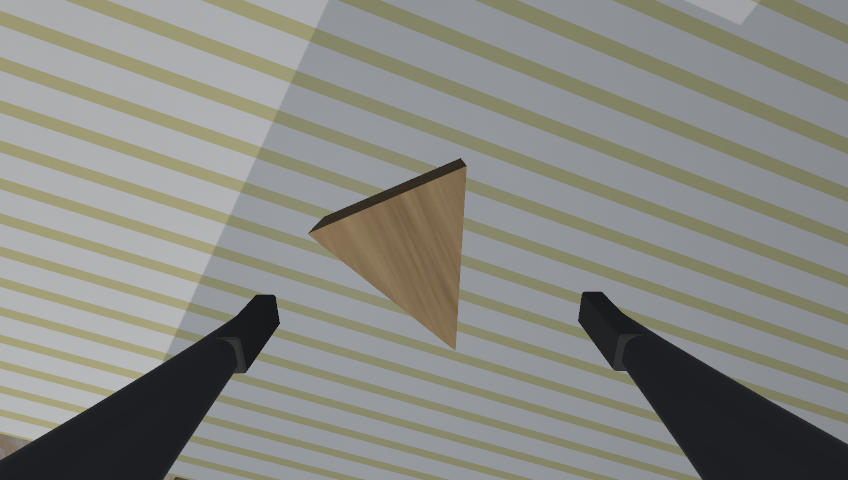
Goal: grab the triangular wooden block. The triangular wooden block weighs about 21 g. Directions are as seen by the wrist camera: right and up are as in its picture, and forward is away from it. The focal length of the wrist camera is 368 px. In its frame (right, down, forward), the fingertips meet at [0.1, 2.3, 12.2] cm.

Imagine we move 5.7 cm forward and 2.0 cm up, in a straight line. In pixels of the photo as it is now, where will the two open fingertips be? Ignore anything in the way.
[325, 246] and [530, 244]

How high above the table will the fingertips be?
-3.5 cm

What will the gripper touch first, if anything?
The table

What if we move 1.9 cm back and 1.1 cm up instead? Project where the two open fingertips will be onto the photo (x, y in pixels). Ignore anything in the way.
[251, 284] and [608, 281]

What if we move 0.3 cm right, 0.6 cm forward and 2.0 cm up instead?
[294, 247] and [581, 244]
